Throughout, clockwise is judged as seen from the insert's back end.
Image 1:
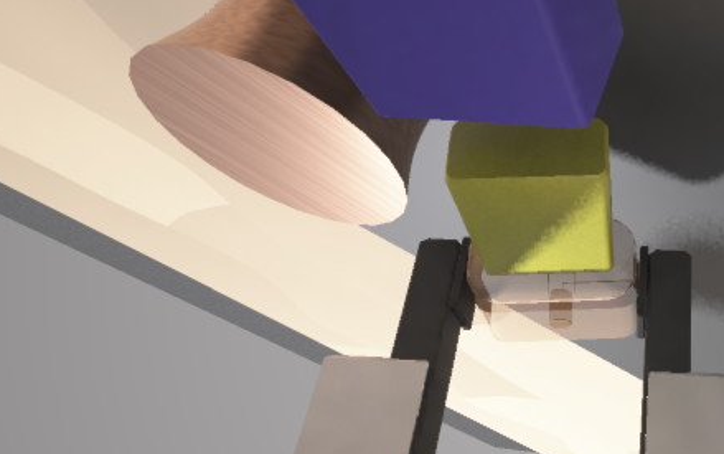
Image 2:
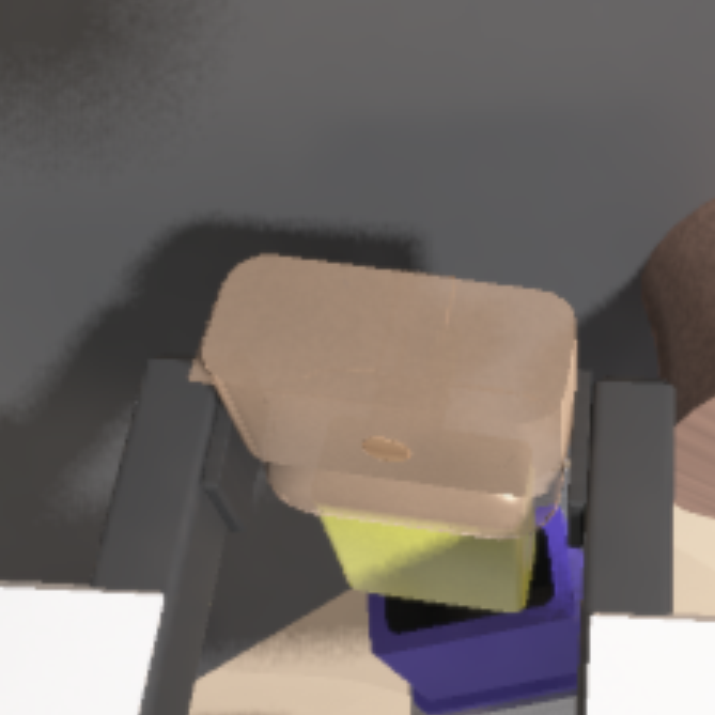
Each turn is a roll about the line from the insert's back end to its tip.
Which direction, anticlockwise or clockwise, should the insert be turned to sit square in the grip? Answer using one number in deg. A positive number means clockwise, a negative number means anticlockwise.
-6
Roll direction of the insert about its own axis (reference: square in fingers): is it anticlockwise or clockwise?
Clockwise
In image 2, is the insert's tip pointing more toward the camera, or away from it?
Away
